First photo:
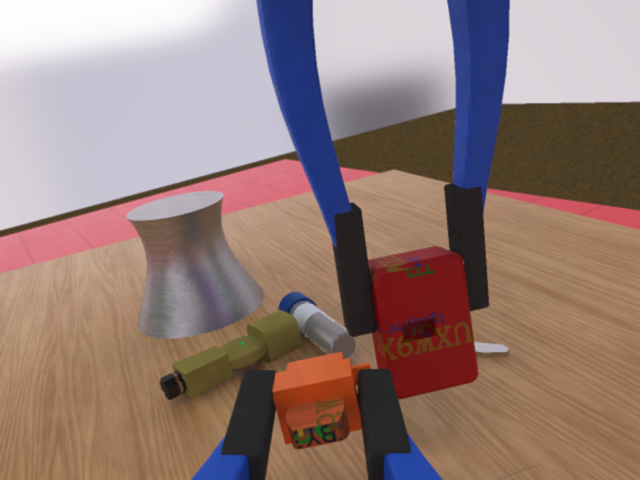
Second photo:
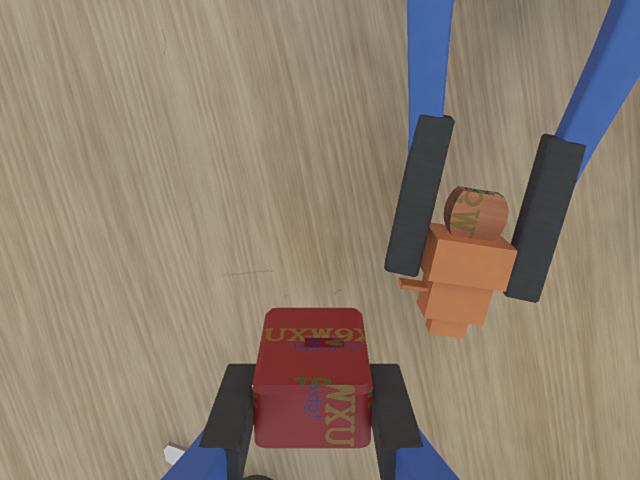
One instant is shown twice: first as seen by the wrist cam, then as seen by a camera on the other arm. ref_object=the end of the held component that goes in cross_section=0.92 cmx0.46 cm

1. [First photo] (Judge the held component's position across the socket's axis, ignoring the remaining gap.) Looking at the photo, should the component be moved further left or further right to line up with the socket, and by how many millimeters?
Further right, 29 mm
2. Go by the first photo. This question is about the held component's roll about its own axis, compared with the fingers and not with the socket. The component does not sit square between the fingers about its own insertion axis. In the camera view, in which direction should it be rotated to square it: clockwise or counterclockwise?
Clockwise
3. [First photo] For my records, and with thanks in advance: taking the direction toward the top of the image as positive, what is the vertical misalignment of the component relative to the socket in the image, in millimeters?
-8 mm
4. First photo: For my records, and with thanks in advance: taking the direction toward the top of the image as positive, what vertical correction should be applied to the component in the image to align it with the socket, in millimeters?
+8 mm
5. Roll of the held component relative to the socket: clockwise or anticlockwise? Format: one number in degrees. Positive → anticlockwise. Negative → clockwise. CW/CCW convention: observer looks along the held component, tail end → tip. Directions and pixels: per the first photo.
+3
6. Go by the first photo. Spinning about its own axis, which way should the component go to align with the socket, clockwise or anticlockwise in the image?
It should go clockwise.
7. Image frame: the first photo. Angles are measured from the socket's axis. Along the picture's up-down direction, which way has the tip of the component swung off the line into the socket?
Upward
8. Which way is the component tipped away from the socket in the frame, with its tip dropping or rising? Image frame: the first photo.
rising
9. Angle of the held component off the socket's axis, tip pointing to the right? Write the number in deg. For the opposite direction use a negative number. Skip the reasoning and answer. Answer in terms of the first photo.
+9
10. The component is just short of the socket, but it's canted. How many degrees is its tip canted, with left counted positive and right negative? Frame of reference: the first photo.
-9°
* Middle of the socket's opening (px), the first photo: [419, 331]
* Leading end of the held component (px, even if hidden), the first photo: [318, 364]
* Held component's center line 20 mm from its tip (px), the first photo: [318, 398]
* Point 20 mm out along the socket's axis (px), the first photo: [445, 353]
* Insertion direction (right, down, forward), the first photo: [-0.16, -0.13, 0.98]
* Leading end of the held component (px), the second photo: [444, 332]
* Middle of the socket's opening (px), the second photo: [324, 341]
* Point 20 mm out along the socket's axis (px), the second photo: [324, 267]
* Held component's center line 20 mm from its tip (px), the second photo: [463, 259]
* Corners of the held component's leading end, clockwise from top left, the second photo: [425, 326], [458, 330], [463, 338], [429, 334]
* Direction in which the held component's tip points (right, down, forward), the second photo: [-0.17, 0.94, 0.31]
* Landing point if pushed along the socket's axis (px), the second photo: [443, 335]
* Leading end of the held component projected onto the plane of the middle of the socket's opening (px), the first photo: [317, 363]
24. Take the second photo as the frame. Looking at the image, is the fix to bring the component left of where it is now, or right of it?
The fix is to bring it left.
